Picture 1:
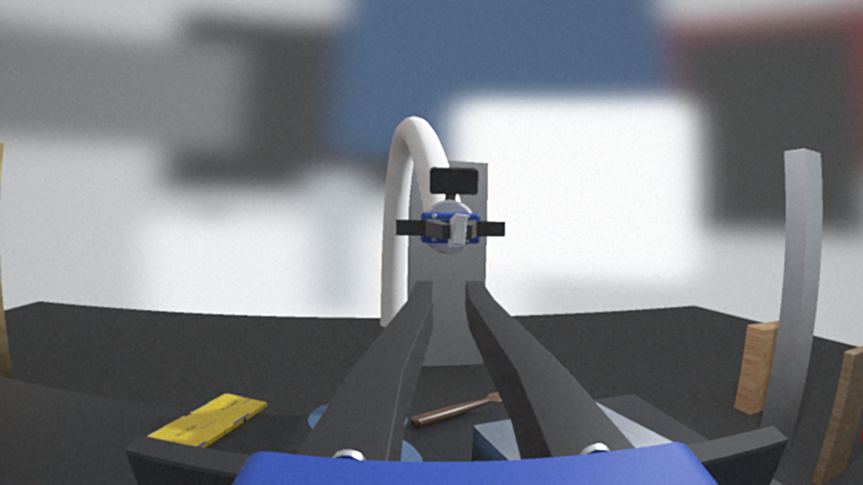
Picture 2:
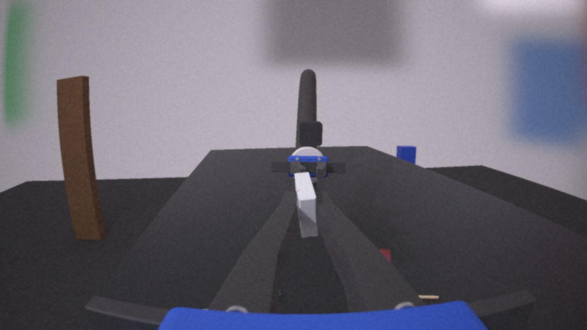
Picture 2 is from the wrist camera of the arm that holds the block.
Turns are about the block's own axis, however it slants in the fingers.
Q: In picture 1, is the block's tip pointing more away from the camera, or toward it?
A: Toward

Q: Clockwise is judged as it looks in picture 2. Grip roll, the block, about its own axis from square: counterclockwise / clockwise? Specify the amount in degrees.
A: 5° counterclockwise

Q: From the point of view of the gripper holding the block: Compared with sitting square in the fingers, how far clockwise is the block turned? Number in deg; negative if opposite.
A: -5

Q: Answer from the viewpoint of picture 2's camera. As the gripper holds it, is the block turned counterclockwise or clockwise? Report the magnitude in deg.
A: 5° counterclockwise
